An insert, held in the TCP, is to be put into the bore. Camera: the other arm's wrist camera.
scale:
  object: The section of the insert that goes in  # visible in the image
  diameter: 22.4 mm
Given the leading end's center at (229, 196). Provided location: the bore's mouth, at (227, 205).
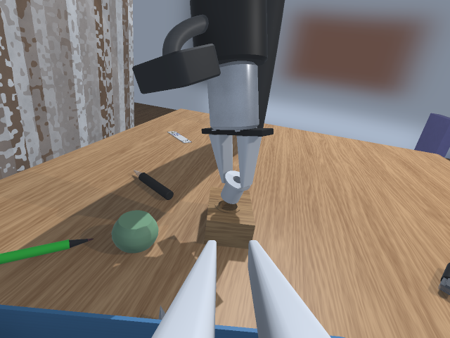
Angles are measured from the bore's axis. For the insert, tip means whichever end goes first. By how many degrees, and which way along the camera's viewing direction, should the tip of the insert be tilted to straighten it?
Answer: 11° toward the camera

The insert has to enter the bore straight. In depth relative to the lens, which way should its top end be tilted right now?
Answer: Away from the lens

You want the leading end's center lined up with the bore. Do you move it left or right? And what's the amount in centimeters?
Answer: left, 0.06 cm

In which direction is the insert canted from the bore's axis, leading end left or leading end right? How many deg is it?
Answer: left, 13°

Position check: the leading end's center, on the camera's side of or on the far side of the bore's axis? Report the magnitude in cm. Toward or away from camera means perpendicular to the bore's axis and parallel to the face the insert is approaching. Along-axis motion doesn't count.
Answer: far side, 0.07 cm

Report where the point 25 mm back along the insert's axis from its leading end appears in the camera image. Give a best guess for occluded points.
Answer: (237, 180)

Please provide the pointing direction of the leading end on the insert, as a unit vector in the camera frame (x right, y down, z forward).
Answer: [-0.32, 0.77, 0.56]

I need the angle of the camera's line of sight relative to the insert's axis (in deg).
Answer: 51°

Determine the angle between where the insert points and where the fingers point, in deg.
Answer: 32°

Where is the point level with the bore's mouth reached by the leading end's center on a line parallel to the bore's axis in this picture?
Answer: (228, 205)
